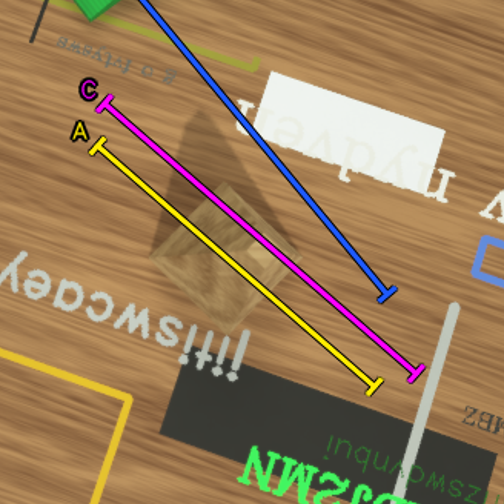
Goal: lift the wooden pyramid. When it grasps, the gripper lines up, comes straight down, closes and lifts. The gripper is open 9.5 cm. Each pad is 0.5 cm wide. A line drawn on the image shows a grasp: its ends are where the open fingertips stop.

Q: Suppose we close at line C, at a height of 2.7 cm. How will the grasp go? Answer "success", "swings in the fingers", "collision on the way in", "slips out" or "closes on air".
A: success
